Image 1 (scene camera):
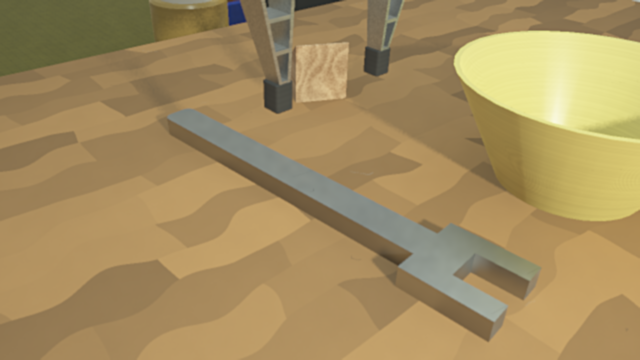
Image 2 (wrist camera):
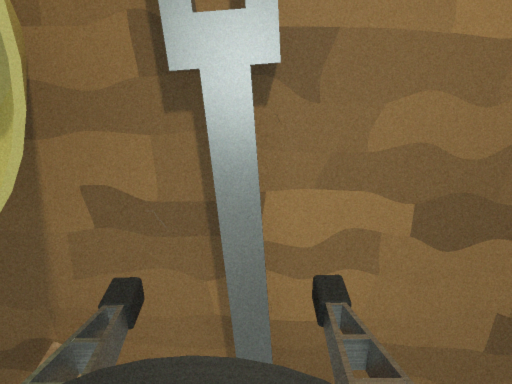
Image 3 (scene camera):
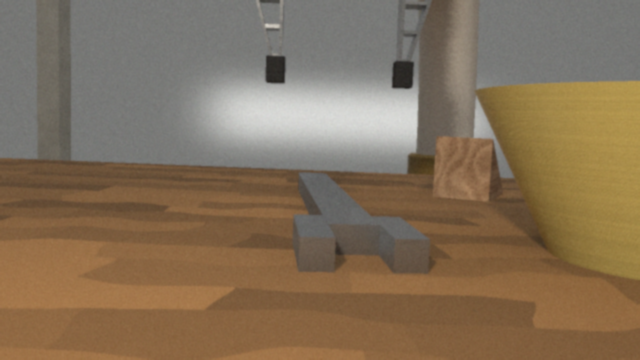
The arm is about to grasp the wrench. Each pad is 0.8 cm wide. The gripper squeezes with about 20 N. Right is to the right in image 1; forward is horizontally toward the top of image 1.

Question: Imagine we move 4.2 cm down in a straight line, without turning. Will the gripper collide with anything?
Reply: No
